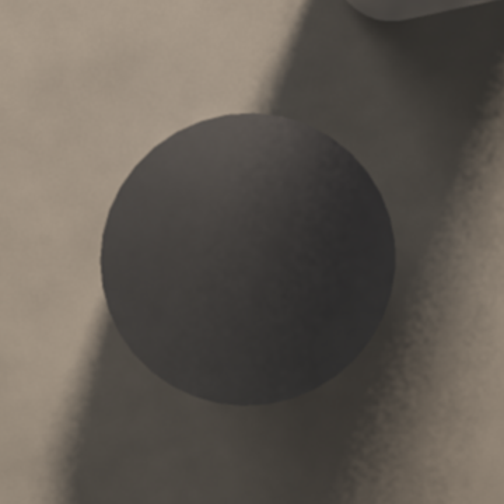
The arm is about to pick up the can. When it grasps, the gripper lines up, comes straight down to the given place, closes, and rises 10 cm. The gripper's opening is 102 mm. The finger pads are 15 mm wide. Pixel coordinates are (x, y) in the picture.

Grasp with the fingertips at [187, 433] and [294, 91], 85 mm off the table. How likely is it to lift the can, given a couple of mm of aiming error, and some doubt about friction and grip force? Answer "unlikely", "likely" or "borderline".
likely
